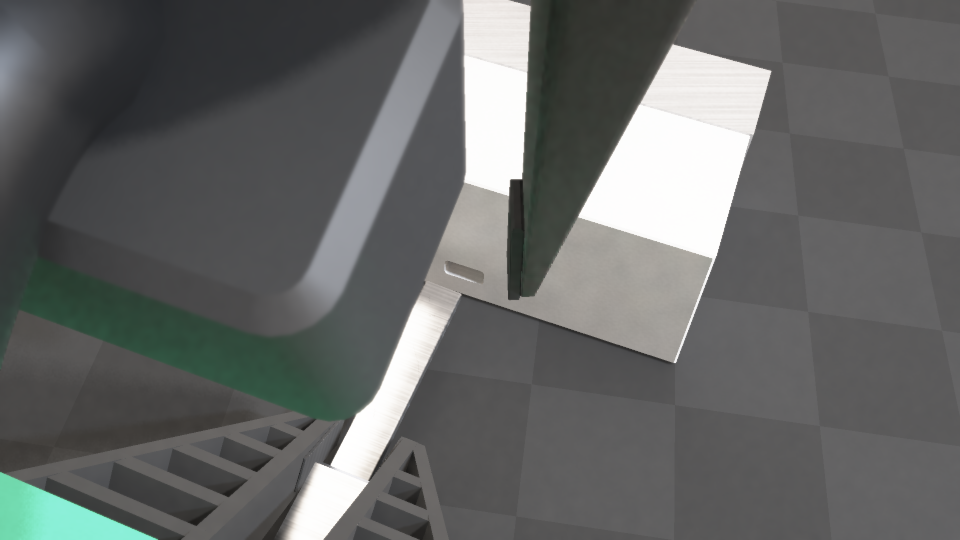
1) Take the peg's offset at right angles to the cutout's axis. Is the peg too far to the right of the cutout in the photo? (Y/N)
N

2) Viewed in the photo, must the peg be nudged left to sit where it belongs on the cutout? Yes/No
No

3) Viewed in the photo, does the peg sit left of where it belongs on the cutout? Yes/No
Yes

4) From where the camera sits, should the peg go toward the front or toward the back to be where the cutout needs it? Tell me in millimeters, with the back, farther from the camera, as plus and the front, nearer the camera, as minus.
+2.0 mm

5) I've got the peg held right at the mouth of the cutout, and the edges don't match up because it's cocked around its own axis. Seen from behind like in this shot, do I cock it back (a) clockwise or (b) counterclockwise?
b

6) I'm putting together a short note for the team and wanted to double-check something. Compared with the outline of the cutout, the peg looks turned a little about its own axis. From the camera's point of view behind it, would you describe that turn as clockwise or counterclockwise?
Clockwise

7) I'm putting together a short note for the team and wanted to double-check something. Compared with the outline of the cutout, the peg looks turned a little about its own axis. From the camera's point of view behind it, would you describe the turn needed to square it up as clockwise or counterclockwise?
Counterclockwise
